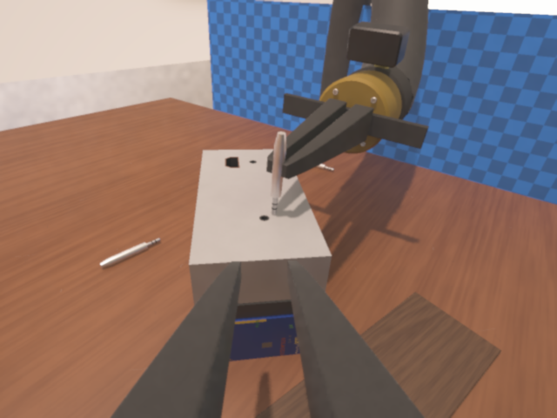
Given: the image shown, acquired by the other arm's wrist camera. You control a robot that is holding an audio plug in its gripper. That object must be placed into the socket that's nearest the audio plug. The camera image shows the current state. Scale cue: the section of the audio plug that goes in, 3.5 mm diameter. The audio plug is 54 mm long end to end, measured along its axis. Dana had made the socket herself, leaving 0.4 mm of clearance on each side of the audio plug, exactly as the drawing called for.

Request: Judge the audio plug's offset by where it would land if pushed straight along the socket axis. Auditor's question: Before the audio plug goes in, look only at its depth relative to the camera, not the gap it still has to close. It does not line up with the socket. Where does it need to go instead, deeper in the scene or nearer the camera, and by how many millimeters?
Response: Nearer the camera, 5 mm

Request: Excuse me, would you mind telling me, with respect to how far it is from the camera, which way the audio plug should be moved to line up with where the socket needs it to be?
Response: Nearer the camera

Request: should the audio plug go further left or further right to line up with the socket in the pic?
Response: further left

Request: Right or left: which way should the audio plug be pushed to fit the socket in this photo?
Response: It should be pushed to the left.

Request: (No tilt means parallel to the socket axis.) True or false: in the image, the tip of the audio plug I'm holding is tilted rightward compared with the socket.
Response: False

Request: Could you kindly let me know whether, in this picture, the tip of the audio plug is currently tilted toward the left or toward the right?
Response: The tip is tilted toward the left.
